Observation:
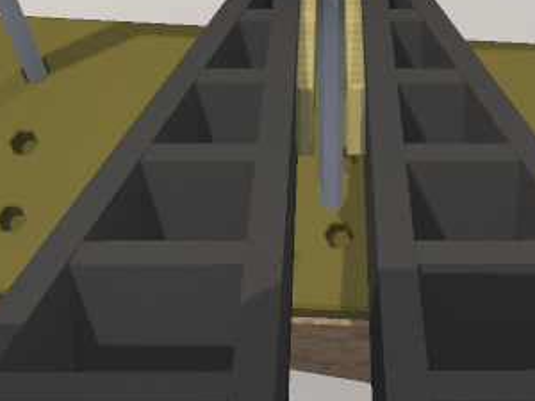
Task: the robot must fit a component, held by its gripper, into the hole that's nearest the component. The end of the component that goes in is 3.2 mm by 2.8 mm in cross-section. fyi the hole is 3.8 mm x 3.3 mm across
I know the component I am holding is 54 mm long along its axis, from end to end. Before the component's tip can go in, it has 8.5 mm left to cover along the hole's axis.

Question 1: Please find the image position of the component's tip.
[330, 202]
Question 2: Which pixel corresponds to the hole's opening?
[339, 234]
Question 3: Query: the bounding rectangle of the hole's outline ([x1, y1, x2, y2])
[325, 222, 352, 247]
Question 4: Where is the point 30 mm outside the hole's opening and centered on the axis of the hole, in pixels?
[347, 155]
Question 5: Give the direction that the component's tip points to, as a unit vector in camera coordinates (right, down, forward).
[-0.01, 0.75, 0.67]
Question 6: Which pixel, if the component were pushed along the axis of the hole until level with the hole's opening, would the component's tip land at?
[328, 222]
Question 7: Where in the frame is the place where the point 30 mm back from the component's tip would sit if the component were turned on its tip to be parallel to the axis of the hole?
[338, 112]
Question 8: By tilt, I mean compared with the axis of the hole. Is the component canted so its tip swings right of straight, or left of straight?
Right
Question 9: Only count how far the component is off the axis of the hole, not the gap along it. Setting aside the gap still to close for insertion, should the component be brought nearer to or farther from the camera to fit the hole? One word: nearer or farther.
nearer
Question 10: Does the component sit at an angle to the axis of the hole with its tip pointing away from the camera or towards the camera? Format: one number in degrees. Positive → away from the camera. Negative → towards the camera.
-21
